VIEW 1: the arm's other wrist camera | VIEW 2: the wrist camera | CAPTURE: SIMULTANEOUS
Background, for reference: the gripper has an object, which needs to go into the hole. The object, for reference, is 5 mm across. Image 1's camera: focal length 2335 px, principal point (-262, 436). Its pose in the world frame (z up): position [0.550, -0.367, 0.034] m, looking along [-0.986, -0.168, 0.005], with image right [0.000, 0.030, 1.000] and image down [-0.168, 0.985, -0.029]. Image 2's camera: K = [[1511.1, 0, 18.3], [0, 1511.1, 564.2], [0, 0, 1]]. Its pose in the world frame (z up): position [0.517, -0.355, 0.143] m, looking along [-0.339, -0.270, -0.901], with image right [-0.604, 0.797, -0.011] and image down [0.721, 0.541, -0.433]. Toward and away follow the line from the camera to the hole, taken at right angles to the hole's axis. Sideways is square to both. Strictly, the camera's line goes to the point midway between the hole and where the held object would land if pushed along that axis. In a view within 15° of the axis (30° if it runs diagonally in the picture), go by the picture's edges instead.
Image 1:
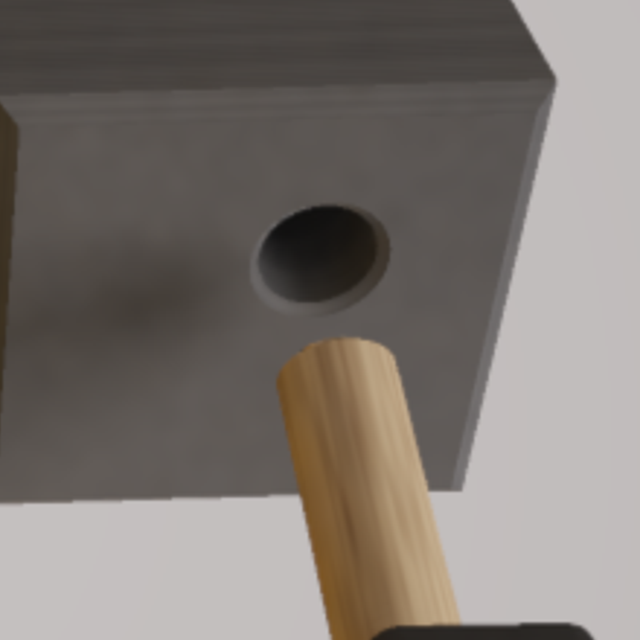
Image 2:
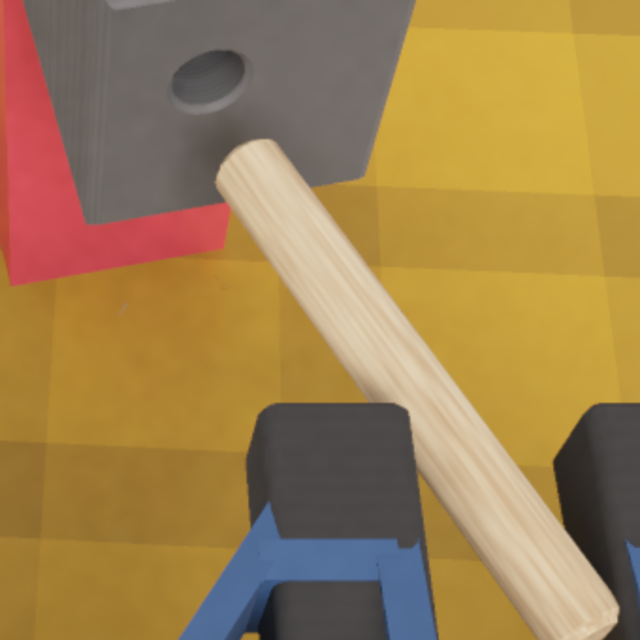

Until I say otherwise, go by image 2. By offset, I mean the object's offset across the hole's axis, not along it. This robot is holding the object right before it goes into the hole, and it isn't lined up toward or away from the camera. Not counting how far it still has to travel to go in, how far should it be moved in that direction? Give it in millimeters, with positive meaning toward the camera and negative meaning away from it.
+1.0 mm
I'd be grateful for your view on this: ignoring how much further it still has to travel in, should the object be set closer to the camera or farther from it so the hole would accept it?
closer
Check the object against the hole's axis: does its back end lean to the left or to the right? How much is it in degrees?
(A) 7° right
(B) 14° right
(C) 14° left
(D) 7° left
B
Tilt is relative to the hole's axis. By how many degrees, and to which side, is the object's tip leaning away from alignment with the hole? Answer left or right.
14 degrees, left
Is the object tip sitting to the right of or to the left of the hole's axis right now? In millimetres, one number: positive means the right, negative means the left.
0.4
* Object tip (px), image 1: (333, 363)
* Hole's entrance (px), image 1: (319, 260)
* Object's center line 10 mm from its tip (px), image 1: (378, 559)
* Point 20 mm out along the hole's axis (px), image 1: (432, 560)
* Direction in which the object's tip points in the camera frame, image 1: [-0.03, -0.81, 0.59]
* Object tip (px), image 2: (242, 160)
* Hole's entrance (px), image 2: (210, 82)
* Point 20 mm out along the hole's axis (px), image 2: (288, 309)
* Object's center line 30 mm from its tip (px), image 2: (486, 496)
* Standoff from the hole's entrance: 6.7 mm
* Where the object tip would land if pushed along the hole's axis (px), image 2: (217, 89)
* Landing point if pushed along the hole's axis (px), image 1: (300, 273)
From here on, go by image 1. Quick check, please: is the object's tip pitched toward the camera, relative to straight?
Yes
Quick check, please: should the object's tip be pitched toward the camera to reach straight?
No
